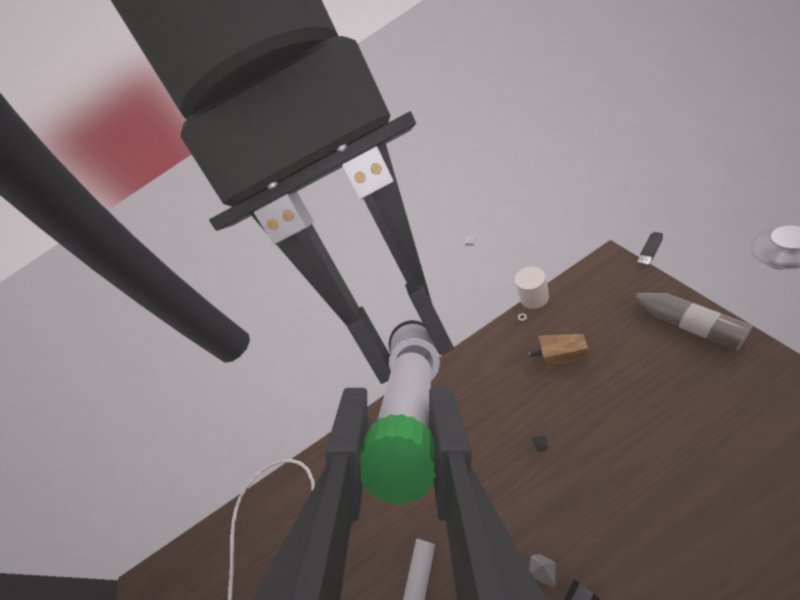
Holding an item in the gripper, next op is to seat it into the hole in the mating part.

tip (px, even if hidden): (411, 370)
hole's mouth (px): (414, 363)
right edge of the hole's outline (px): (433, 361)
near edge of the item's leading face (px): (409, 353)
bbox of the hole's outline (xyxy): [395, 345, 433, 380]
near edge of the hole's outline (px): (412, 345)
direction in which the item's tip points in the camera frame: [0.09, -0.23, 0.97]
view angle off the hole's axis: 18°
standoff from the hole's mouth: 12.0 mm
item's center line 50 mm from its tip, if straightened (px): (415, 417)
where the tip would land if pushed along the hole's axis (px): (411, 362)

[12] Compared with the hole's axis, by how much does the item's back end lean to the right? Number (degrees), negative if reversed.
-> -6

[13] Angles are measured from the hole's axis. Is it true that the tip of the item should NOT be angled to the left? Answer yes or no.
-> no

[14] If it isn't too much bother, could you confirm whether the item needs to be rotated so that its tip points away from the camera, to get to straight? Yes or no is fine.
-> Yes

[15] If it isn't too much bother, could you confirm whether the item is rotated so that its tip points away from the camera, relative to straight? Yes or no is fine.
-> No

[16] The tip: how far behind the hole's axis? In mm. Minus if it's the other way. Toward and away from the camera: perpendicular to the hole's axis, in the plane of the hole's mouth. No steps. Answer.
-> -0.6
